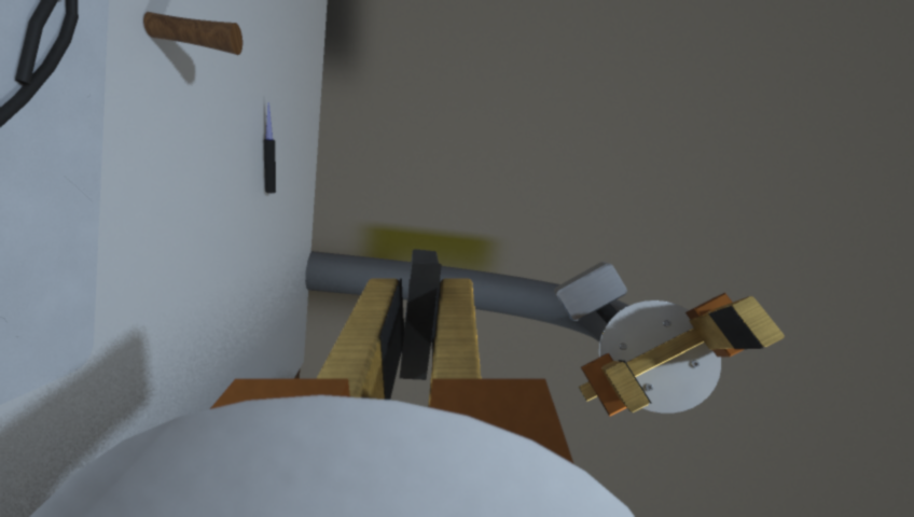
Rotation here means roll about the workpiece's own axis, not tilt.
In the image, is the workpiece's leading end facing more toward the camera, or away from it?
Away
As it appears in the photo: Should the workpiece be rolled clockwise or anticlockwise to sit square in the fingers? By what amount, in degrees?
Anticlockwise, 8°
